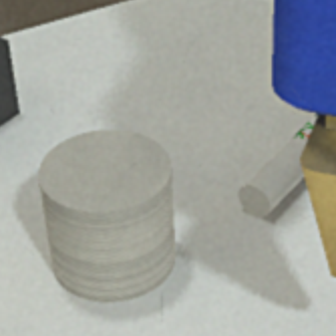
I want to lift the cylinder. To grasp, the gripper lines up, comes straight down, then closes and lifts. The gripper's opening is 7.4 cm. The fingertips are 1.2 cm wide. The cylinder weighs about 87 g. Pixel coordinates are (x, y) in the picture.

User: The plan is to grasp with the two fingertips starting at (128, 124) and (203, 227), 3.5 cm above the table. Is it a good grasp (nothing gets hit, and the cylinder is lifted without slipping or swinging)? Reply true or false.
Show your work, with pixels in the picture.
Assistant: Way in: clear.
The fingers overlap it by 1.2 cm from their tips.
They meet a corner or a slope.
That's too steep for friction to hold.
Answer: false
